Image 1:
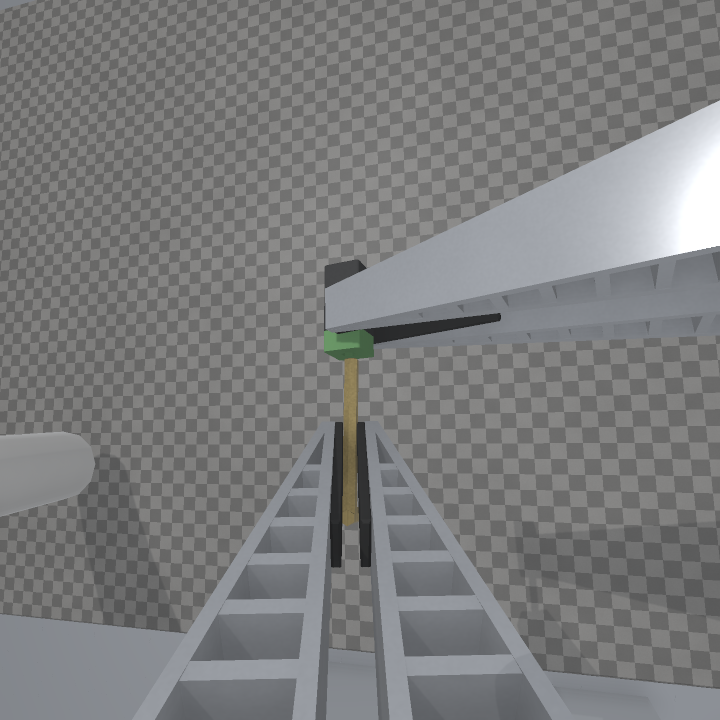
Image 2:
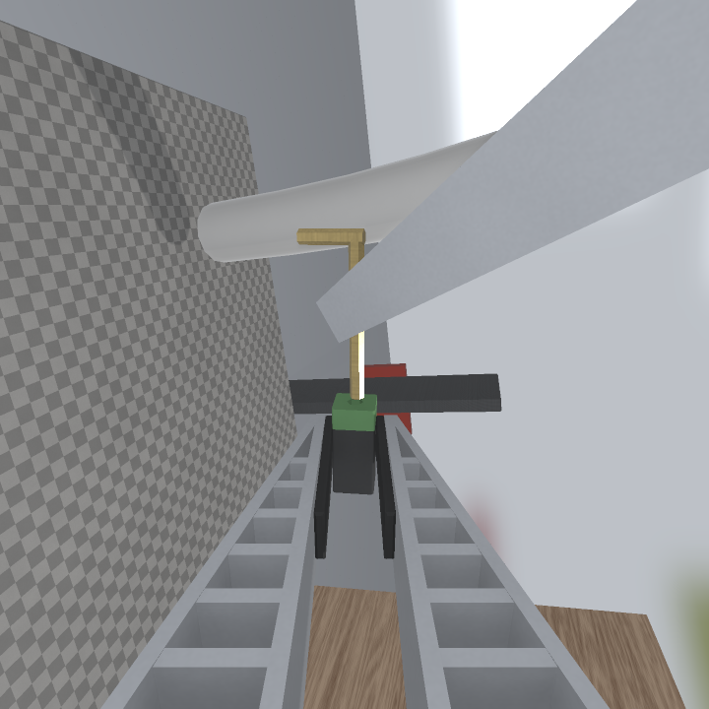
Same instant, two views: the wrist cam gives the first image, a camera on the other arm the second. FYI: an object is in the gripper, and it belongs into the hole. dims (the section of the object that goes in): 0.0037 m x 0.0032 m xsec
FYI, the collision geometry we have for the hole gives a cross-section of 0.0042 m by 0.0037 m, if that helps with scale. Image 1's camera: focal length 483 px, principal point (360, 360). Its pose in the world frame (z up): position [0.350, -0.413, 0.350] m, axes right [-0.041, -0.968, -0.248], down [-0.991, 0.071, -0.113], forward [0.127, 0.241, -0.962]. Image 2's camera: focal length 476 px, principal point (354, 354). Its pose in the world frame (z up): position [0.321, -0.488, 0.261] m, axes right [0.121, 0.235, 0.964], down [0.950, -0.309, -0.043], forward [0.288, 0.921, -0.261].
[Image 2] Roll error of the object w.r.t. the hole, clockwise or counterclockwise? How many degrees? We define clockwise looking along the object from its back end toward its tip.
Clockwise, 9°

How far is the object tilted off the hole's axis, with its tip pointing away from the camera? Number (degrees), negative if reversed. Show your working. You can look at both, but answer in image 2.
If it were straight, the object would be seen about 66° from end-on
It's seen about 68° from end-on
Its back end leans 68 - 66 = 2° away from the camera, so its tip points toward the camera
=> -2

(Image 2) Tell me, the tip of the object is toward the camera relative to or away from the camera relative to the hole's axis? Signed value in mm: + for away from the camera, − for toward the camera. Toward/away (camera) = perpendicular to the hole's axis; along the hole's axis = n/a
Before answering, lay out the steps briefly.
Image 2: tip at (357, 397), hole at (355, 401)
Image 1: tip at (351, 359), hole at (349, 354)
Let g be the gap along the axis, d the offset away from image 2's camera, and s the offset to the right in image 2
s ≈ 0.5 mm
In image 2 it looks 1.0 mm out along the axis: 0.91 g + 0.41 d = 1.0
In image 1 it looks 0.6 mm across the axis (right is positive): -0.87 d - 0.49 s = 0.6
Solving: g = 1.5 mm, d = -1.0 mm
=> -1.0

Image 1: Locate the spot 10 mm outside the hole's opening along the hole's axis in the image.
(349, 391)

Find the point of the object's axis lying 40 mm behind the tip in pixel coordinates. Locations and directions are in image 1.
(349, 521)

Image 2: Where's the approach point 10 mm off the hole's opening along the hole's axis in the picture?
(355, 364)

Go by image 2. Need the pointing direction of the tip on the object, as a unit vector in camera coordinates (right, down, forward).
[0.01, 0.96, 0.29]

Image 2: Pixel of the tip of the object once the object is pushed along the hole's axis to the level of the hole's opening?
(357, 403)

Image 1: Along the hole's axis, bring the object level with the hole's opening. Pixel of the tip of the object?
(351, 353)
